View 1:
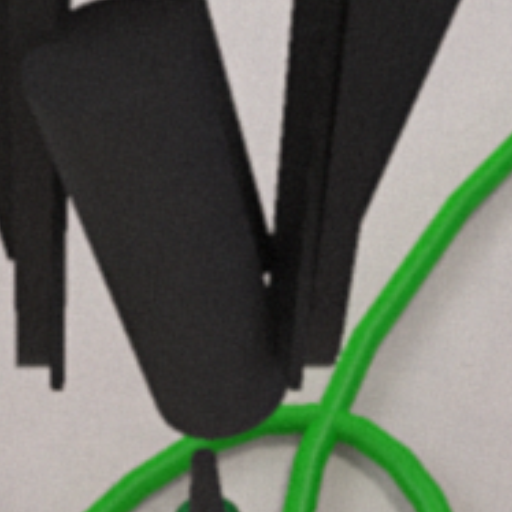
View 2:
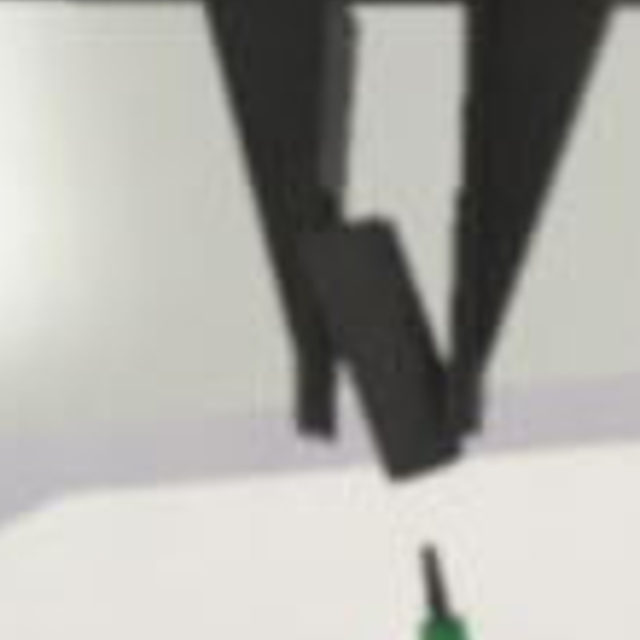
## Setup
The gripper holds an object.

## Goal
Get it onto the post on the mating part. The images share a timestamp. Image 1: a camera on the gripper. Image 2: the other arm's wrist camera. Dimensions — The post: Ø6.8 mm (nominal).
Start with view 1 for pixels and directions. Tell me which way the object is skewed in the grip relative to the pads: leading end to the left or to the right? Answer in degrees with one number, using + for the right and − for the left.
18

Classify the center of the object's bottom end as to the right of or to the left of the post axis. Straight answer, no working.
right

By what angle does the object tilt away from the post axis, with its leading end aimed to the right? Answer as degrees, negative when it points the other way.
10

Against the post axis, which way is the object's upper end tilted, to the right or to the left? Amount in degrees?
left, 10°

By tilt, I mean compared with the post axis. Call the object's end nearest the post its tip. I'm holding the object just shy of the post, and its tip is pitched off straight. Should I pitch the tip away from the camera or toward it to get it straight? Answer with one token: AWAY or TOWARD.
AWAY

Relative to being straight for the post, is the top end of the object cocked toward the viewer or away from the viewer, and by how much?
Away from the viewer, 2°

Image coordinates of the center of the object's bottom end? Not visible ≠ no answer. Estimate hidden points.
(221, 385)

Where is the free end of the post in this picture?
(203, 457)

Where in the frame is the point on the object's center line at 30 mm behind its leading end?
(118, 88)

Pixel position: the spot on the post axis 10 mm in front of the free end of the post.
(199, 384)

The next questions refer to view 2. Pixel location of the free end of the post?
(427, 546)

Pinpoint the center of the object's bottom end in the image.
(427, 470)

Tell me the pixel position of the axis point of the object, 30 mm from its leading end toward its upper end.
(346, 248)

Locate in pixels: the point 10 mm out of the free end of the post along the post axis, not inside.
(414, 471)

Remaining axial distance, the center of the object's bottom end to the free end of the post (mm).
9.9 mm

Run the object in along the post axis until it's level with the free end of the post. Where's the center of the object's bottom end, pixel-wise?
(440, 544)

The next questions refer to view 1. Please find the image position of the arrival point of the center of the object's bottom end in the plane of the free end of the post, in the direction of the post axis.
(224, 458)
